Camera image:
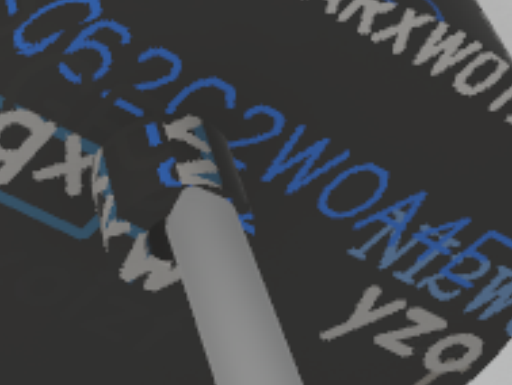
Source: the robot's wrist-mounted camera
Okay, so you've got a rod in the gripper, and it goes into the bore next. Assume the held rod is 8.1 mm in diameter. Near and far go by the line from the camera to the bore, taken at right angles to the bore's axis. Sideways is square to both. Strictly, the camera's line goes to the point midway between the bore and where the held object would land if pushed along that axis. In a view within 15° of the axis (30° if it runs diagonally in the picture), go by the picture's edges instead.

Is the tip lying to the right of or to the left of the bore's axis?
right

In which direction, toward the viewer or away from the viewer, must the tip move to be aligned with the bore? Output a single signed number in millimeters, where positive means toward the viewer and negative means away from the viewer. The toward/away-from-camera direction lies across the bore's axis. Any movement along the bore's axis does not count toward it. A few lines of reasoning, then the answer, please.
Tip at (191,194), bore at (180,239)
Gap along the axis ≈ 2.1 mm
Pushed straight in, it lands at (187,182)
Its miss has a component of 53.0 px toward the viewer
Scale that way ≈ 5.97 px/mm
Offset = 53.0 / 5.97 = 8.9 mm
Final answer: -8.9

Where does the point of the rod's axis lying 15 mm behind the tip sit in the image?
(222,283)

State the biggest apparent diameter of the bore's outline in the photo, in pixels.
69

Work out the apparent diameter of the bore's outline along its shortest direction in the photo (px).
47

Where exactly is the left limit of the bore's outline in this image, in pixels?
(147,249)

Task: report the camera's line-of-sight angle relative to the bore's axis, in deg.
45

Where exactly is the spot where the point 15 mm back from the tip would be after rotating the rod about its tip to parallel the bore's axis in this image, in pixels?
(219,285)
